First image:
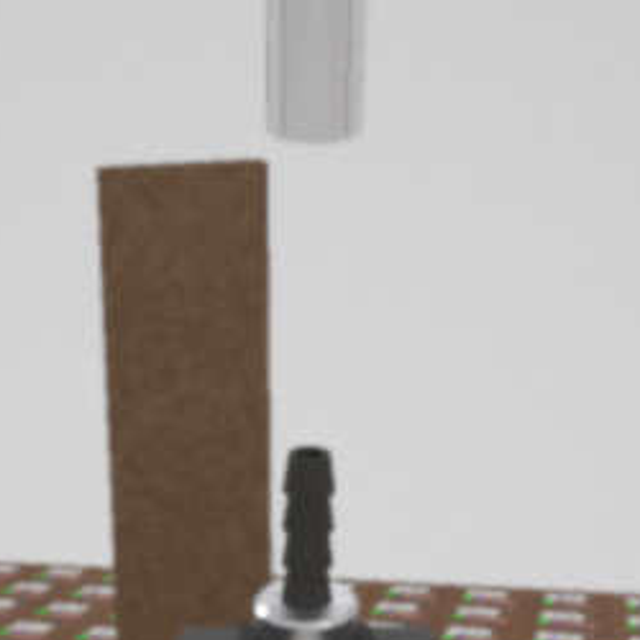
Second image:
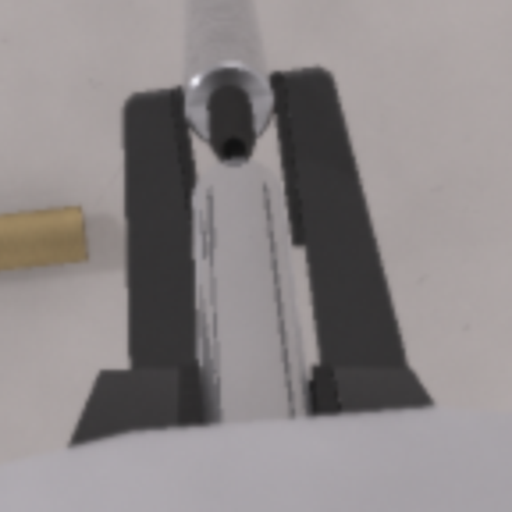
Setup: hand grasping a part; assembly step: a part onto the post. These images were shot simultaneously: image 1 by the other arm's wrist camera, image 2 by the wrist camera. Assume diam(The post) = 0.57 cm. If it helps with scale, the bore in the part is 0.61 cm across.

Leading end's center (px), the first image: [314, 130]
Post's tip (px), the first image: [309, 453]
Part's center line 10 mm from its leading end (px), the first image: [315, 11]
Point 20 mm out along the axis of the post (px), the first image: [313, 252]
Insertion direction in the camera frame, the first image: [0.00, 0.87, 0.50]
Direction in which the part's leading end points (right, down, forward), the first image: [0.01, 0.79, 0.62]
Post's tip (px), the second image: [233, 149]
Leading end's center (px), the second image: [237, 198]
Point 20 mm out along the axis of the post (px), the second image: [240, 209]
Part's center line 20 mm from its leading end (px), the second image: [247, 306]
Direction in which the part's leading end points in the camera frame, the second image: [-0.01, -0.55, 0.84]
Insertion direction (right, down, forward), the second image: [0.00, -0.42, 0.91]
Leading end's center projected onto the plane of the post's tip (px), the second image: [228, 108]
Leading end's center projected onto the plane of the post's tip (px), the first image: [308, 436]
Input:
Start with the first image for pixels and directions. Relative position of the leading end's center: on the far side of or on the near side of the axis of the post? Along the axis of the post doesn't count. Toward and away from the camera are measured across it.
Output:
Far side
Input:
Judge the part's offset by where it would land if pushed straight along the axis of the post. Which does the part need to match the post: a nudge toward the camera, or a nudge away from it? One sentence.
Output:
It needs a nudge toward the camera.
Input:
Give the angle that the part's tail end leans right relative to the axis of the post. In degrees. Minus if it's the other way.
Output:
0
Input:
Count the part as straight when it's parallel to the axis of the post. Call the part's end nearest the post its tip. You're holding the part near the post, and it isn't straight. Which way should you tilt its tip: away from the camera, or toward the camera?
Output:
toward
